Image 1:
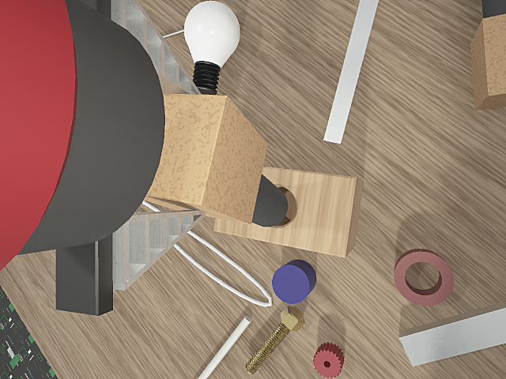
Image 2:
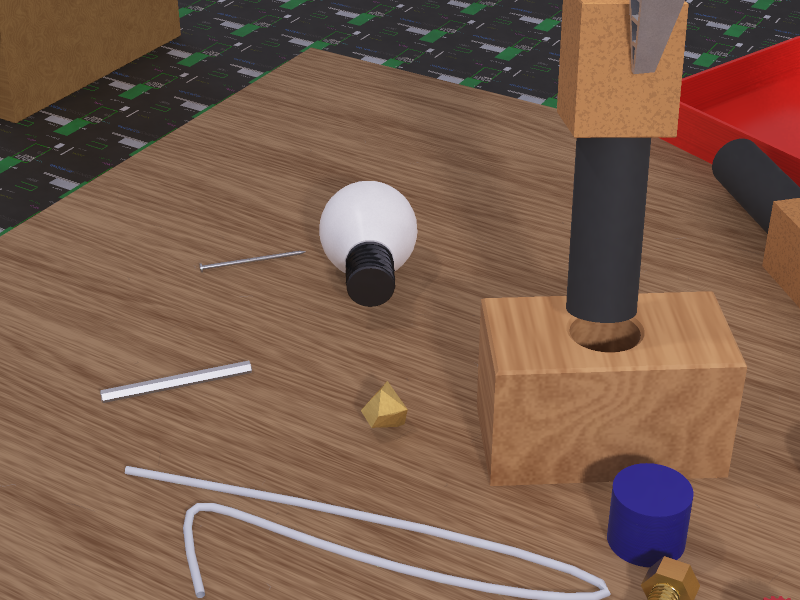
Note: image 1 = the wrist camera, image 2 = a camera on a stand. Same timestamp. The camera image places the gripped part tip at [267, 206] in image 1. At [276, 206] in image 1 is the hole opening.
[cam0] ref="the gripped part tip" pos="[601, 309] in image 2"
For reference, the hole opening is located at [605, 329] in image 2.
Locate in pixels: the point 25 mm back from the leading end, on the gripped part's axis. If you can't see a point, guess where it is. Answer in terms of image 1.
[257, 200]
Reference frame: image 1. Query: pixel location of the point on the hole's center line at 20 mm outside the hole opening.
[267, 206]
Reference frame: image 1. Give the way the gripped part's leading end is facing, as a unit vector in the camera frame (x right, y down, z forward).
[0.32, 0.22, 0.92]
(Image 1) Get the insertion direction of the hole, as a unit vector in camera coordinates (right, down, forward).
[0.38, 0.02, 0.92]
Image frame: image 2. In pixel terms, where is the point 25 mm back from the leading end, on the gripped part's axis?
[605, 256]
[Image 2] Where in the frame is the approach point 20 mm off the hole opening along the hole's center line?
[609, 292]
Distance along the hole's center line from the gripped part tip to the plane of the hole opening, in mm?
11.3 mm
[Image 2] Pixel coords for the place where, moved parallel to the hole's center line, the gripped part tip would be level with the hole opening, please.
[599, 330]
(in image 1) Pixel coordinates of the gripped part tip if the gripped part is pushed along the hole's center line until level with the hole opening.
[272, 206]
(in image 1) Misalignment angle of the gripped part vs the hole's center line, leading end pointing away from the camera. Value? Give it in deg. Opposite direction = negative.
+3.9
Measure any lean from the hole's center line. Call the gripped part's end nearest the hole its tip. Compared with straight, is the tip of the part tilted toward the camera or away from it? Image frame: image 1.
The tip is tilted 3.9° away from the camera.
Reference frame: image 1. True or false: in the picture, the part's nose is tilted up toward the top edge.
False
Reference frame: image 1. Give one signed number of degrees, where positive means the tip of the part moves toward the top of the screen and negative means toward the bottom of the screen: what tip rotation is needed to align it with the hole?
11.2
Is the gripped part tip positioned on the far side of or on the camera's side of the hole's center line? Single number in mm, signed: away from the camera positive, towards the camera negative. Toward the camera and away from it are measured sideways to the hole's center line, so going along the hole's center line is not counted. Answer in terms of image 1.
+2.9
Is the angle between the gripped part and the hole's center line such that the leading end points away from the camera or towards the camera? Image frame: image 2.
Towards
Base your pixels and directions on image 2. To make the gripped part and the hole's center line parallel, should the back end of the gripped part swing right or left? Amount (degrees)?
1.4° right
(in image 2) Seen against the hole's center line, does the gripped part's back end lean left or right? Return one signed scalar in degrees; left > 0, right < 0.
+1.4
